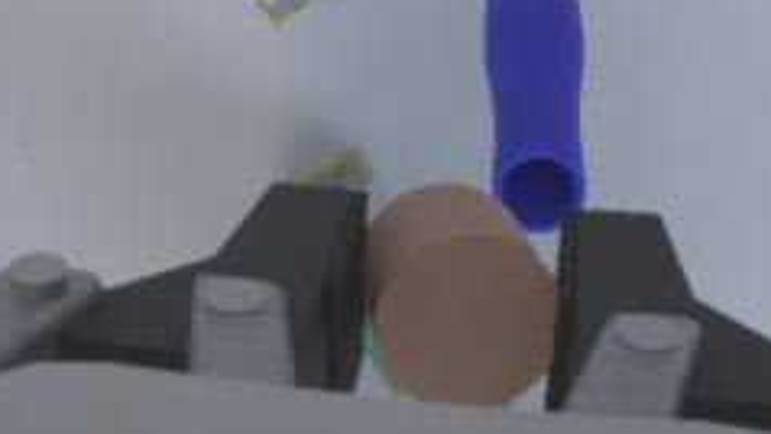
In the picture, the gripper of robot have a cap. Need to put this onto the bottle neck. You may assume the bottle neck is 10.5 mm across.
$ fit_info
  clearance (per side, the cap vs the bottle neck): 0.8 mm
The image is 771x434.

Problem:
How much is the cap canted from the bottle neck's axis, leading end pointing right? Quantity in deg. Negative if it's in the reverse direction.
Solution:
-11
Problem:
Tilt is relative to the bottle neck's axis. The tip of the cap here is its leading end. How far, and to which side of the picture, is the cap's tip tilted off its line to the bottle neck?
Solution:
11° to the left
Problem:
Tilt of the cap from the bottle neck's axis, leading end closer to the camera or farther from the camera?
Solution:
Farther
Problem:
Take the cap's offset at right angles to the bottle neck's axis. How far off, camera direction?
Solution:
3.9 mm too close to the camera.
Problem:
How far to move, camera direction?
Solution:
3.9 mm away from the camera.
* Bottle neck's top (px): [539, 192]
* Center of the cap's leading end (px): [442, 262]
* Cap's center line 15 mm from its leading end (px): [468, 322]
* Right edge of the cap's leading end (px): [525, 260]
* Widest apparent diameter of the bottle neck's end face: 95 px
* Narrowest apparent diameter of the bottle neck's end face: 85 px
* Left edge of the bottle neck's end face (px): [491, 191]
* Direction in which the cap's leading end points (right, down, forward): [-0.15, -0.09, 0.99]
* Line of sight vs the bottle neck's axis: 25°
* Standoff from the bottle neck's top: 24.2 mm
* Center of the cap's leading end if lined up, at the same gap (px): [542, 302]
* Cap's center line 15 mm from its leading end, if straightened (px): [432, 348]
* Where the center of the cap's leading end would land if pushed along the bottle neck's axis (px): [454, 157]
